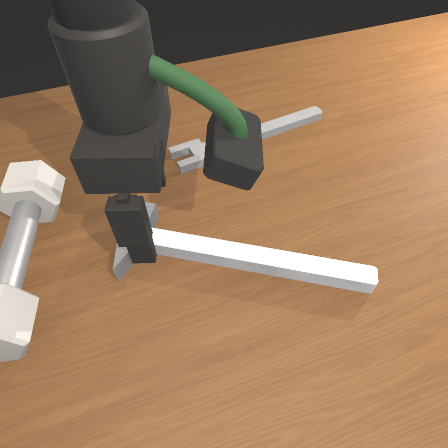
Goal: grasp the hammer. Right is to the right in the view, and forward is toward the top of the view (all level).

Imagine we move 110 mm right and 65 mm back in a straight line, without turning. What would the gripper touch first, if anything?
Nothing
